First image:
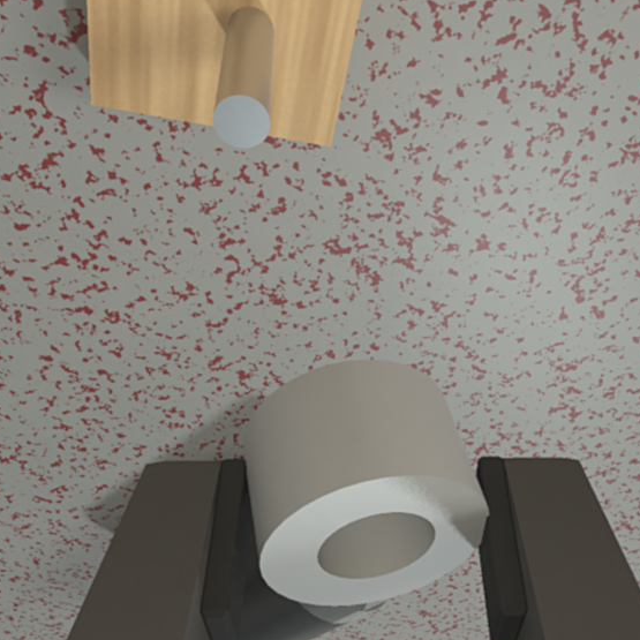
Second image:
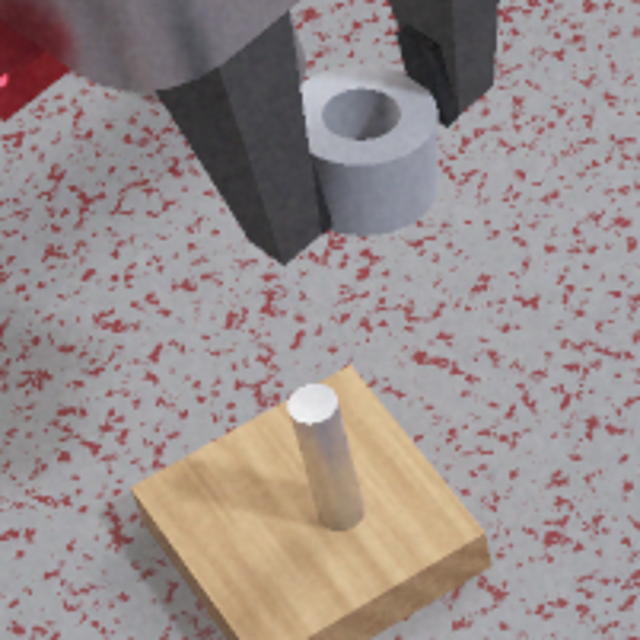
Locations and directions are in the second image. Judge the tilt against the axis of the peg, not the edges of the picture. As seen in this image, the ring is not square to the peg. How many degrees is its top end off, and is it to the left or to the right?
7.6 degrees, to the right
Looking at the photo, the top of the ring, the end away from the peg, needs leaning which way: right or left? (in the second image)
left
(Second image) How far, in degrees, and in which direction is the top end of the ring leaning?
7.6° to the right
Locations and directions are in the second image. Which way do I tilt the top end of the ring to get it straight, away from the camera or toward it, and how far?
Toward the camera, 4.7 degrees
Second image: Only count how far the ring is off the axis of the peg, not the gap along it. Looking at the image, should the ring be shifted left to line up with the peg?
Yes
